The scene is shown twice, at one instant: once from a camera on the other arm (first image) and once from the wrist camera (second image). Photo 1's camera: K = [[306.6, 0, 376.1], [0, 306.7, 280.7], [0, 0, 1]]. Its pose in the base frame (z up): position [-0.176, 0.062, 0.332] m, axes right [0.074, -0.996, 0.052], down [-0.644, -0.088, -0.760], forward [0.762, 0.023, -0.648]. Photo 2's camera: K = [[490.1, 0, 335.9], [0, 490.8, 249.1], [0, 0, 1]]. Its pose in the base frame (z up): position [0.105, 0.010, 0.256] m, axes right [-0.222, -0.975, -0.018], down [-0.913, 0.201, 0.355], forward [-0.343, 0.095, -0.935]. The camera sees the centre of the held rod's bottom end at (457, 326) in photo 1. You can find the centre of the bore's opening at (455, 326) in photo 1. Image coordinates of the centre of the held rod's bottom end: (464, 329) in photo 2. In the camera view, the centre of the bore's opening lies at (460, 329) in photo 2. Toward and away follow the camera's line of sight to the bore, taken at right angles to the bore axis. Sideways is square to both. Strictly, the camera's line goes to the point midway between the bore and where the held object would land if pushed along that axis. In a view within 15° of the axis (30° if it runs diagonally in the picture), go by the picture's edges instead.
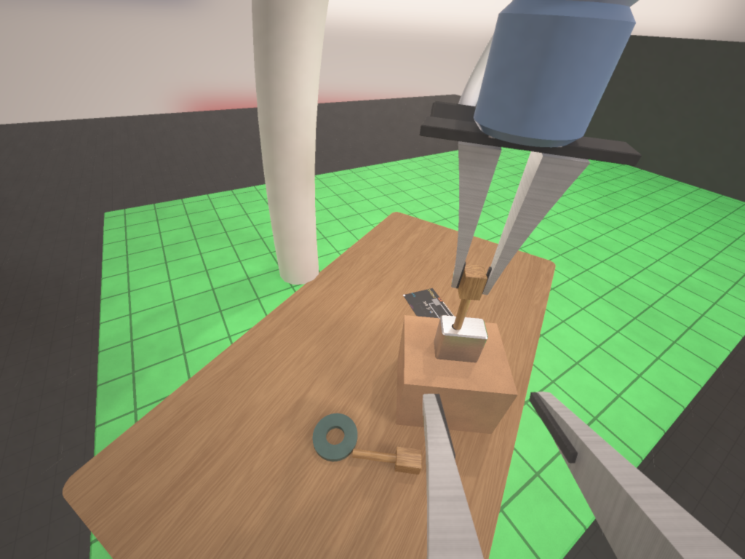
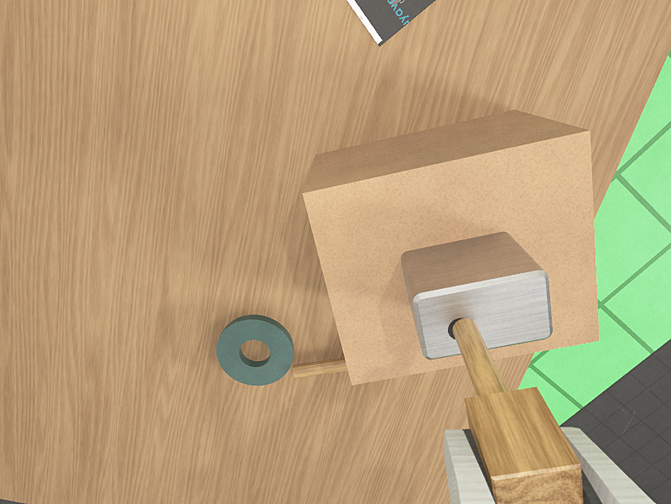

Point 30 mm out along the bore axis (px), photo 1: (463, 303)
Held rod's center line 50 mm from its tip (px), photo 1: (470, 286)
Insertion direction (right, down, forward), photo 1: [-0.05, 0.76, 0.65]
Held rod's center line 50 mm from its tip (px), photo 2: (513, 443)
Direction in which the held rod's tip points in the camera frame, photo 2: [0.03, -0.36, 0.93]
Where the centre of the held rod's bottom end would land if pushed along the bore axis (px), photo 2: (464, 328)
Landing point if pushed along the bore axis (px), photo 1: (457, 326)
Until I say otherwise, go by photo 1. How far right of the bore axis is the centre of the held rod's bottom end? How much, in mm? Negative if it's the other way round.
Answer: +1.2
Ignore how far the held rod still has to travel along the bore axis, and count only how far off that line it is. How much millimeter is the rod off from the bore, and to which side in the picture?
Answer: 1.2 mm to the right
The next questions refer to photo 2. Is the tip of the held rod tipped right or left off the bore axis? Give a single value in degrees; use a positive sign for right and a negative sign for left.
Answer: +1
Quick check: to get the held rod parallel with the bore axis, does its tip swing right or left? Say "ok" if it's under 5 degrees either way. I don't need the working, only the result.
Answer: ok
